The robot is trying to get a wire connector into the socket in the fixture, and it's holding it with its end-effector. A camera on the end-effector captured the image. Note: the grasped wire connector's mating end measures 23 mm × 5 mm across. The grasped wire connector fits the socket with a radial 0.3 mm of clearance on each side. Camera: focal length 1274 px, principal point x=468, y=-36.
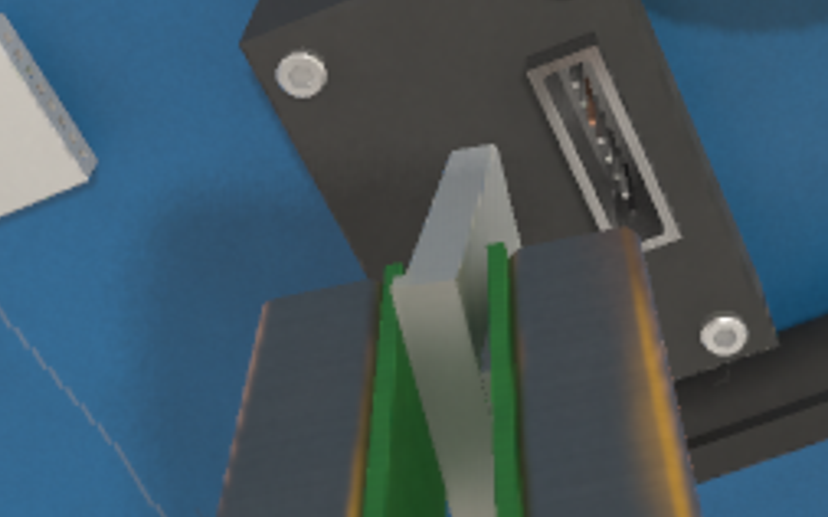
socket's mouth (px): x=605, y=157
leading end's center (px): x=497, y=246
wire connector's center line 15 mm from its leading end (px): x=479, y=320
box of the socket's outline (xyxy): [541, 59, 667, 249]
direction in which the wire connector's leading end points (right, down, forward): [0.13, -0.26, 0.96]
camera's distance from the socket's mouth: 14.3 cm
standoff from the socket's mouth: 0.0087 m
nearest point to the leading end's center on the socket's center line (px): x=612, y=199
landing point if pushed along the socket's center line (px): x=498, y=201
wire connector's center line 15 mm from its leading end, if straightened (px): x=497, y=336
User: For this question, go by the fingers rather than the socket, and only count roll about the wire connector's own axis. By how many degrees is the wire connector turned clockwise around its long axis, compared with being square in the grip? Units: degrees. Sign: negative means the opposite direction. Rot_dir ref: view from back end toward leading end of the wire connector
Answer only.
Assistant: +1
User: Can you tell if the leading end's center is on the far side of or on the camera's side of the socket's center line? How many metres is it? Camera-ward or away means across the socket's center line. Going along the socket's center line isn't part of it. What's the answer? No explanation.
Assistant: 0.0049 m to the far side
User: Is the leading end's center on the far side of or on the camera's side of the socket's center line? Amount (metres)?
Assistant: 0.0049 m to the far side
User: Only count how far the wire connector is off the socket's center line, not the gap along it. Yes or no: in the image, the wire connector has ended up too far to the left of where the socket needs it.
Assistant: Yes
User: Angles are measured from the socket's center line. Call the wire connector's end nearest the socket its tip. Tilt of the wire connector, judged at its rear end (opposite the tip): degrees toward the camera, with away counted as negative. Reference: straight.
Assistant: 7°
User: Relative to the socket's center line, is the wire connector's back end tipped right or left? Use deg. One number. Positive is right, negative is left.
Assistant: -6
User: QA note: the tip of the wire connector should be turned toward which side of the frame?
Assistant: Left
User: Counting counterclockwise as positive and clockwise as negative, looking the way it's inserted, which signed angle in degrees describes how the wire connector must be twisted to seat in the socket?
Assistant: 10°
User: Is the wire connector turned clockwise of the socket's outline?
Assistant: Yes.
